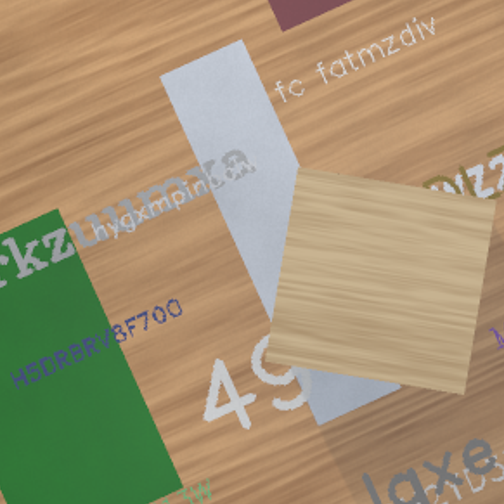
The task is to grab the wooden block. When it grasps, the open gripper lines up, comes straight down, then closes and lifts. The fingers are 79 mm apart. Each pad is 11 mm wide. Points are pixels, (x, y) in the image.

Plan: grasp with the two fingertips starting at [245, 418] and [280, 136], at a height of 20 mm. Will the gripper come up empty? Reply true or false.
true
